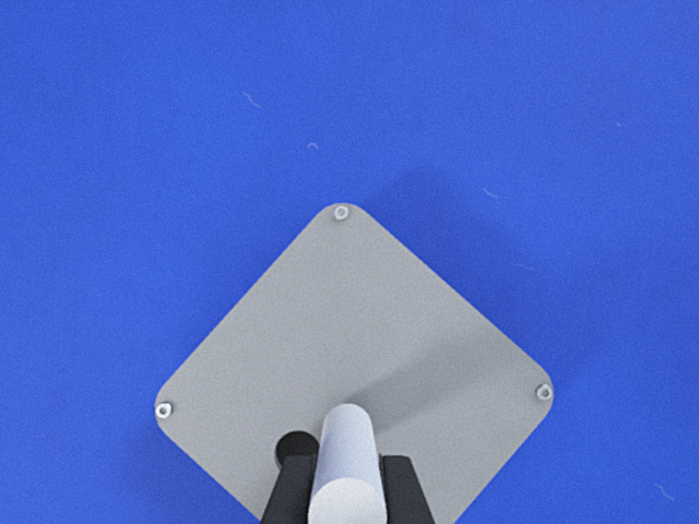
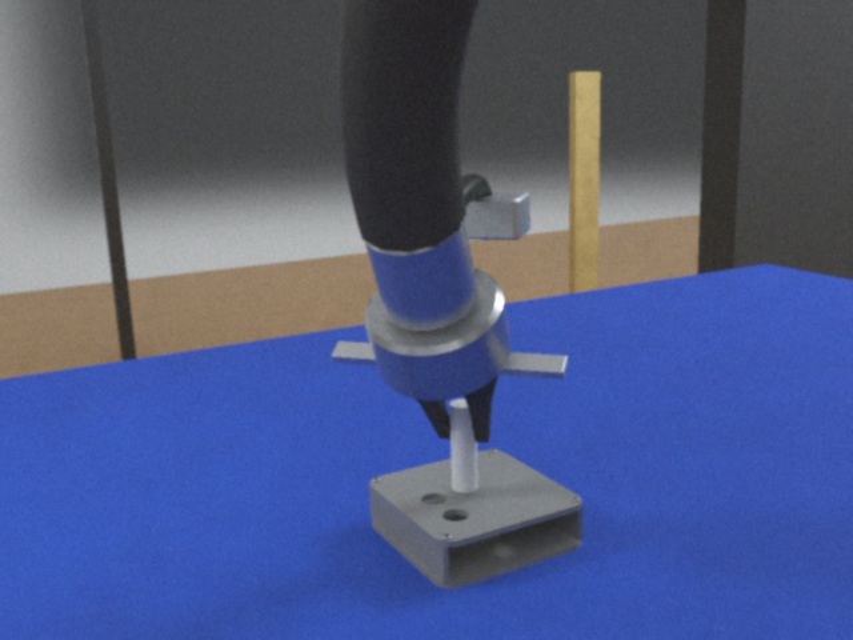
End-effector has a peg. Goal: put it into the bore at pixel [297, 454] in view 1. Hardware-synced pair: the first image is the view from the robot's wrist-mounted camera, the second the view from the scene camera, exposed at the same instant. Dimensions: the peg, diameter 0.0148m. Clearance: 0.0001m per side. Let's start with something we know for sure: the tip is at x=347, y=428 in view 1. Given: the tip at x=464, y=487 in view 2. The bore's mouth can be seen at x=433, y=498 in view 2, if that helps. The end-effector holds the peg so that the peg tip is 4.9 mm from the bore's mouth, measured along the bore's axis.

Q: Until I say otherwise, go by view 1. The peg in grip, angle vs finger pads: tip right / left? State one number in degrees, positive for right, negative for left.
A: 0.0

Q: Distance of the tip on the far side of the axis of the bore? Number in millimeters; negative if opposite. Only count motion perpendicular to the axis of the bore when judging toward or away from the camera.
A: -12

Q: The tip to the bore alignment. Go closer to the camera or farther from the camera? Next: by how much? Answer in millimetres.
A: 12 mm farther
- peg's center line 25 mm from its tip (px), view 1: x=347, y=462
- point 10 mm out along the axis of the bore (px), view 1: x=294, y=468
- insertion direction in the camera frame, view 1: [0.00, 0.04, 1.00]
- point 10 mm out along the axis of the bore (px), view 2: x=433, y=482
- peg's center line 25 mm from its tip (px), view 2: x=463, y=446
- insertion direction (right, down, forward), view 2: [0.03, 0.97, 0.24]
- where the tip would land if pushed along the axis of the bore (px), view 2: x=465, y=495
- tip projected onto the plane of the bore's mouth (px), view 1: x=347, y=423

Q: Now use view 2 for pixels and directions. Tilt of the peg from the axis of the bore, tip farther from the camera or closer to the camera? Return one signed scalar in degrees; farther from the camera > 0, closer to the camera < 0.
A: 0.0
